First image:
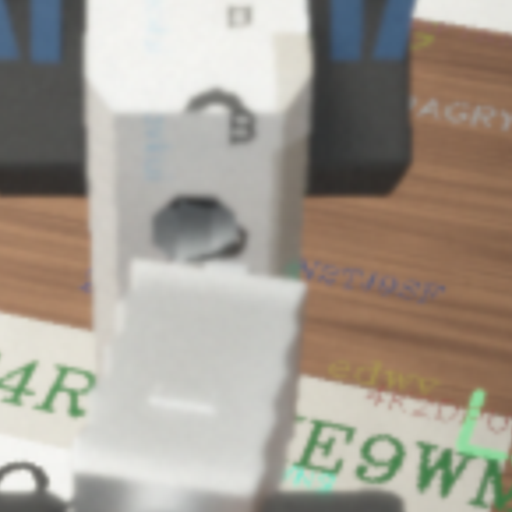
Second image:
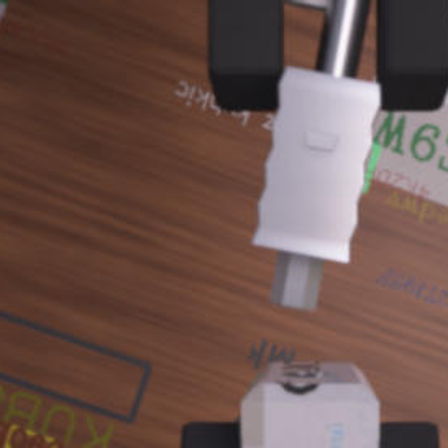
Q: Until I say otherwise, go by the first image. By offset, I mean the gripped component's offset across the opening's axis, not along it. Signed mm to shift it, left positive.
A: 2.3 mm
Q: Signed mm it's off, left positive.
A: -2.3 mm
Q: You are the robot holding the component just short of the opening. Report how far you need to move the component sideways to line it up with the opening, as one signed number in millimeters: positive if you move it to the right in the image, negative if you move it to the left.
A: -2.3 mm
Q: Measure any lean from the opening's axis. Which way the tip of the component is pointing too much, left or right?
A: It points too much to the right.
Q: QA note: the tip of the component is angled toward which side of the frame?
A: Right
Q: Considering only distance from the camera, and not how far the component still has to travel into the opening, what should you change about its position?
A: Move it farther from the camera
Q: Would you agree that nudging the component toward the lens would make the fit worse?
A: Yes
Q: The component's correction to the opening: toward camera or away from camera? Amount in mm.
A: Away from camera, 0.8 mm.
